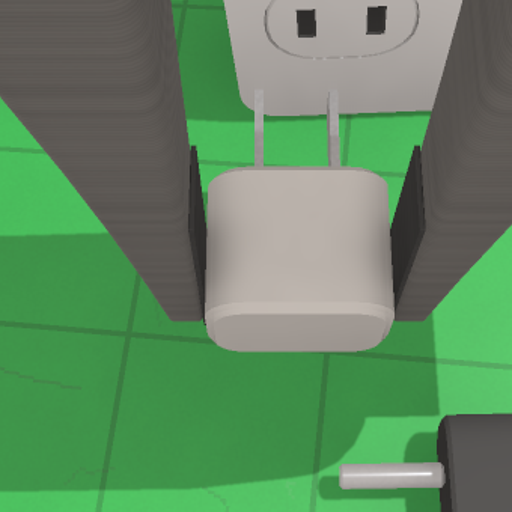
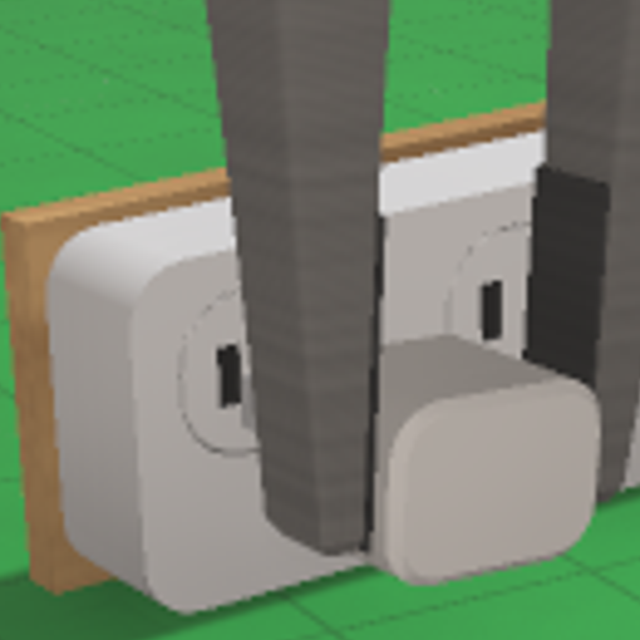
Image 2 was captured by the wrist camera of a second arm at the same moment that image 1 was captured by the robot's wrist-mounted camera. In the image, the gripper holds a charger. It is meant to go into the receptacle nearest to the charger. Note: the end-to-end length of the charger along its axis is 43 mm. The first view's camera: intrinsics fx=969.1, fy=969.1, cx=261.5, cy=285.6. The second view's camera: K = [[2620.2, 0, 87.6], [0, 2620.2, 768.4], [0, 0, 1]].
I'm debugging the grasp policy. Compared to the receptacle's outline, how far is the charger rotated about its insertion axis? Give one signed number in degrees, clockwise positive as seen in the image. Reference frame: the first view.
4°

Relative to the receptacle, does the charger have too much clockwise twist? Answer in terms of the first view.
Yes.

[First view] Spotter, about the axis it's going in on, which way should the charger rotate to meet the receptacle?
Counterclockwise

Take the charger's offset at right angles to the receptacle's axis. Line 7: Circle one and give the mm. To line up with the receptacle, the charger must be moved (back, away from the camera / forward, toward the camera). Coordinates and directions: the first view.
Back, away from the camera, 2.6 mm

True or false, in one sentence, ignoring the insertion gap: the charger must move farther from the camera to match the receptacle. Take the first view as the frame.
True, it must move farther from the camera.

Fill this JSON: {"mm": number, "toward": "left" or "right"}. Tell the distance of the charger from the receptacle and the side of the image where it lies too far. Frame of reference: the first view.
{"mm": 8.5, "toward": "left"}
